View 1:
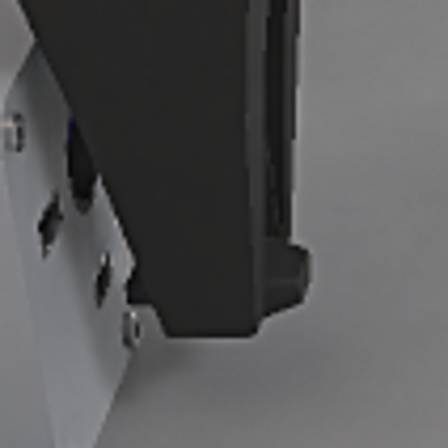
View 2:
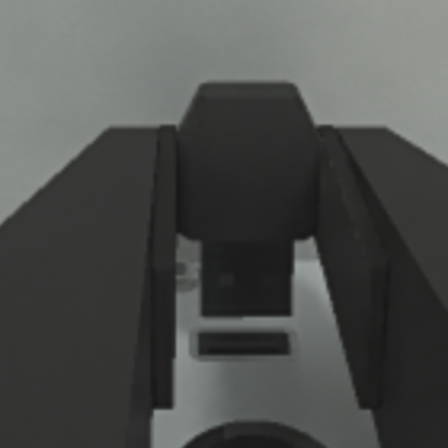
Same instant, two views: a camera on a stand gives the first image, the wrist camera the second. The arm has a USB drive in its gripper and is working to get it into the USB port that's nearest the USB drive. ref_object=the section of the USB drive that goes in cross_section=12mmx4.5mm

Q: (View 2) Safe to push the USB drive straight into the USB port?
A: Yes. It's lined up and straight, so guide it straight in.
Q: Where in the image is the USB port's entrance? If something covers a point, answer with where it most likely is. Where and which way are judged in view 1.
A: [103, 281]
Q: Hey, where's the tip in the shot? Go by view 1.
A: [132, 280]
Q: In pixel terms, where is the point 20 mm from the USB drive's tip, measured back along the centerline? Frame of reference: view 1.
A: [244, 277]
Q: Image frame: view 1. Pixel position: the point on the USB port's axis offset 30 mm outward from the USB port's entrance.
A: [269, 276]
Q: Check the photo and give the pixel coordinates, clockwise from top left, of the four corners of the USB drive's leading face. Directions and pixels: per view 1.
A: [137, 253], [141, 275], [128, 308], [124, 285]
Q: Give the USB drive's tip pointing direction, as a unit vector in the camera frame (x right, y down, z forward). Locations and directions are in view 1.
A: [-0.99, 0.02, 0.11]
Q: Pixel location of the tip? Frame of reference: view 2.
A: [245, 308]
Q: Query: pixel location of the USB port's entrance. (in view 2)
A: [244, 343]
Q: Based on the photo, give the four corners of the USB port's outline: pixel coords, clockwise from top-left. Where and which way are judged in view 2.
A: [197, 332], [288, 332], [292, 355], [197, 355]
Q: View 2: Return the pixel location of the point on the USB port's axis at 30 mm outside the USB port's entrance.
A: [247, 136]
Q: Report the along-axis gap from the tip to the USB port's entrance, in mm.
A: 5
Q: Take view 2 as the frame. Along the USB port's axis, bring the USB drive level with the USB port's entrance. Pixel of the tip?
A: [244, 343]
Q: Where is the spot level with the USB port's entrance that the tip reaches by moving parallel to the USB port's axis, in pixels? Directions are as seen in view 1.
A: [103, 281]
